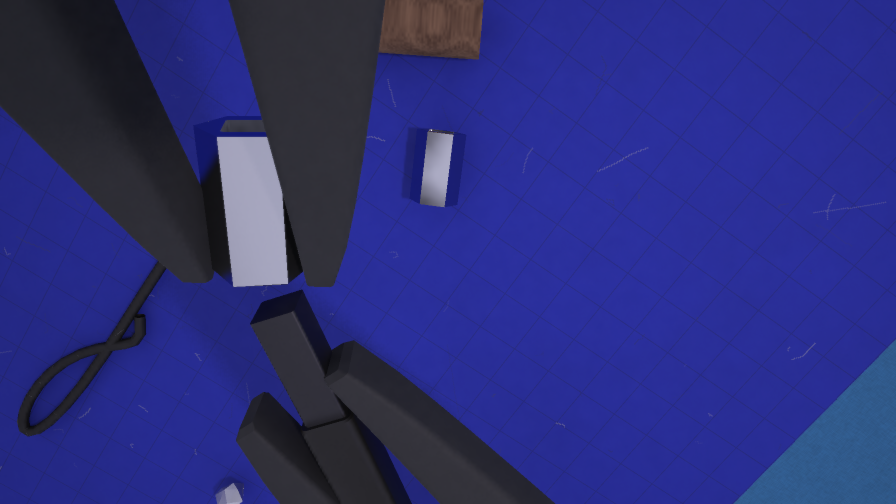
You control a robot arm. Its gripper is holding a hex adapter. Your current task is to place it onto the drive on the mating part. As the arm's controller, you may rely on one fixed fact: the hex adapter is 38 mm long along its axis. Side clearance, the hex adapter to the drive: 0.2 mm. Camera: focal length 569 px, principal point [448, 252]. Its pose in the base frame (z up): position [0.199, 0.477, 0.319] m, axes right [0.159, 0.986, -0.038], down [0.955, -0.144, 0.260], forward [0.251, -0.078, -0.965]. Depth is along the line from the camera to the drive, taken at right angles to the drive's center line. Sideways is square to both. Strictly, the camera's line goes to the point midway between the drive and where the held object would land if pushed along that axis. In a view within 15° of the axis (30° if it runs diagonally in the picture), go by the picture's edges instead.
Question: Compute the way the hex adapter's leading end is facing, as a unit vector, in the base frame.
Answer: [0.96, -0.22, -0.16]
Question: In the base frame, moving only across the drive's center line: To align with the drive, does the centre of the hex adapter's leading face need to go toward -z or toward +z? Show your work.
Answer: Move to the right ≈ -1.5 mm, along [-0.20, 0.88, -0.43]
Move further from the camera ≈ -3.5 mm, along [-0.08, -0.45, -0.89]
z: -1.5 × -0.43 + -3.5 × -0.89 = 3.8 mm
Answer: +z
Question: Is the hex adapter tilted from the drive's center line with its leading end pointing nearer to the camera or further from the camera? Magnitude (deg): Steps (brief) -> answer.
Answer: If it were straight, the hex adapter would be seen about 73° from end-on
It's seen about 64° from end-on
Its tail end leans 73 - 64 = 9° nearer to the camera, so its leading end points further from the camera
Answer: Further, 9 degrees
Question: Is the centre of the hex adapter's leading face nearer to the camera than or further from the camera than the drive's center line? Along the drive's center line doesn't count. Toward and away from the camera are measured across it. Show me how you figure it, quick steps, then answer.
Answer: Leading end at [263, 266], drive at [277, 306]
Gap along the axis ≈ 10.7 mm
Pushed straight on, it lands at [280, 299]
Its miss has a component of 4.7 px further from the camera
Scale that way ≈ 1.32 px/mm
Offset = 4.7 / 1.32 = 3.6 mm
Answer: Further
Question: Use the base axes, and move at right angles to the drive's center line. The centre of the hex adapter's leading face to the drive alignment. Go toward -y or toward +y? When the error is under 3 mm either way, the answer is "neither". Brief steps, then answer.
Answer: Move to the right ≈ -1.5 mm, along [-0.20, 0.88, -0.43]
Move further from the camera ≈ -3.5 mm, along [-0.08, -0.45, -0.89]
y: -1.5 × 0.88 + -3.5 × -0.45 = 0.3 mm
Answer: neither
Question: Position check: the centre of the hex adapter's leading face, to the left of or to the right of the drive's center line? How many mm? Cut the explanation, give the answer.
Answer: Right, 1.5 mm
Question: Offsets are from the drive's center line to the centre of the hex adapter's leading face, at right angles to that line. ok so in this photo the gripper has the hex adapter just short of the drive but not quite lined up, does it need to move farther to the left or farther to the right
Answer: farther to the left
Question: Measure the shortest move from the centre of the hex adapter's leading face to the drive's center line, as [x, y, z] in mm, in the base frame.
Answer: [0.6, 0.2, 3.8]
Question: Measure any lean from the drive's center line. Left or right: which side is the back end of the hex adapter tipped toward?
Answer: Right
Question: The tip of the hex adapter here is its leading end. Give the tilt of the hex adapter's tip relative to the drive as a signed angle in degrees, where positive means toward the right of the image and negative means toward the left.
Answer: -19°
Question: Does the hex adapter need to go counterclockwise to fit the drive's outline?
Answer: No
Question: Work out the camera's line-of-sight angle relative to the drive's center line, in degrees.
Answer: 69 degrees
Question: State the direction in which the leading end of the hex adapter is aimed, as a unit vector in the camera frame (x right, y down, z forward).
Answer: [-0.06, 0.91, 0.41]
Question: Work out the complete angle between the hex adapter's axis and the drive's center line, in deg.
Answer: 21 degrees
